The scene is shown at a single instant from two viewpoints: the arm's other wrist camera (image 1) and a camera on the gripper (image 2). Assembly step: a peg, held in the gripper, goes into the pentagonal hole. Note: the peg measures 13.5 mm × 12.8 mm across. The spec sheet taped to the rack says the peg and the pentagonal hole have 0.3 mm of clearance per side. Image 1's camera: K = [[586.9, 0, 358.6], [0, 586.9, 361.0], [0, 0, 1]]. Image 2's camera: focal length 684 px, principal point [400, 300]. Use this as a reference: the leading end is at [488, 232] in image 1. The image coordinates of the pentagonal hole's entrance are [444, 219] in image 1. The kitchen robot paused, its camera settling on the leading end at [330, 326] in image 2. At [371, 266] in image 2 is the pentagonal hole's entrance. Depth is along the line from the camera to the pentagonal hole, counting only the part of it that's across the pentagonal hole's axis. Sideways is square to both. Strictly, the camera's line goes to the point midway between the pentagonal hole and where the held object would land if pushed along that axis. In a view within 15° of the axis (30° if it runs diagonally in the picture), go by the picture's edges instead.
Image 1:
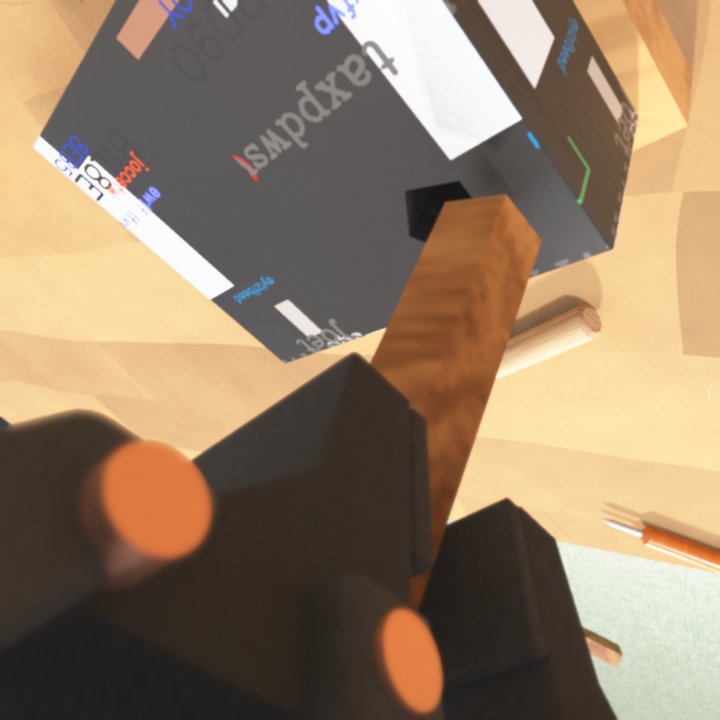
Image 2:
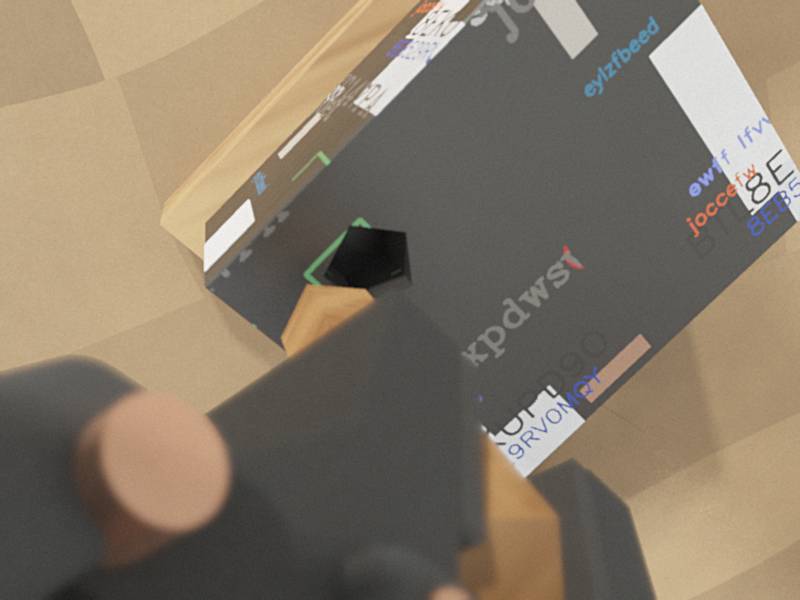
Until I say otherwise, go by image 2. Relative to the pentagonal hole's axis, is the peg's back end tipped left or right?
right
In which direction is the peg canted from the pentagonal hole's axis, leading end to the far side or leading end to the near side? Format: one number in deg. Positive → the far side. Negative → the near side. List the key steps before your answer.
If it were straight, the peg would be seen about 25° from end-on
It's seen about 22° from end-on
Its back end leans 25 - 22 = 3° to the near side, so its leading end points to the far side
Answer: 3
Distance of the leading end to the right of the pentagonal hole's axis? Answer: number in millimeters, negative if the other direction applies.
-9.2
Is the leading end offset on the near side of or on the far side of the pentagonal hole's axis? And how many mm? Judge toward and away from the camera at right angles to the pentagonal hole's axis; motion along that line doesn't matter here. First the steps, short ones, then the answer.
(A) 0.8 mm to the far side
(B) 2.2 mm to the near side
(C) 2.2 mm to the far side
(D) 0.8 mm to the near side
Image 2: leading end at [330, 326], pentagonal hole at [371, 266]
Image 1: leading end at [488, 232], pentagonal hole at [444, 219]
Let g be the gap along the axis, d the offset away from image 2's camera, and s the offset to the right in image 2
s ≈ -9.2 mm
In image 2 it looks 3.8 mm out along the axis: 0.38 g + 0.92 d + 0.11 s = 3.8
In image 1 it looks -0.6 mm out along the axis: 0.66 g - 0.59 d + 0.46 s = -0.6
Solving: g = 7.4 mm, d = 2.2 mm
Answer: C
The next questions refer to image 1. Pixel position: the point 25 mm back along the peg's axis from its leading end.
[426, 384]
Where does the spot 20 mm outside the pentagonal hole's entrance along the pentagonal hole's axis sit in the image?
[403, 314]
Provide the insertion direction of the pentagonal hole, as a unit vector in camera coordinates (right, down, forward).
[0.36, -0.76, 0.54]
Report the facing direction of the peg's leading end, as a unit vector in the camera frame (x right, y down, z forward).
[0.38, -0.79, 0.47]
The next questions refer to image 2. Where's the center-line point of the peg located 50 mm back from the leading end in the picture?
[457, 544]
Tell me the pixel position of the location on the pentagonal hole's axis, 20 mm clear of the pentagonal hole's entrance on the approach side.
[405, 318]
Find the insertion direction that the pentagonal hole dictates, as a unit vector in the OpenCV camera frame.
[-0.25, -0.36, 0.90]
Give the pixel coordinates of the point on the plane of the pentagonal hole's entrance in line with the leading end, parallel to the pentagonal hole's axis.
[322, 306]
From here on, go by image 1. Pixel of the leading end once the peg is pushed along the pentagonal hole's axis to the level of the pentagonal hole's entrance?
[500, 198]
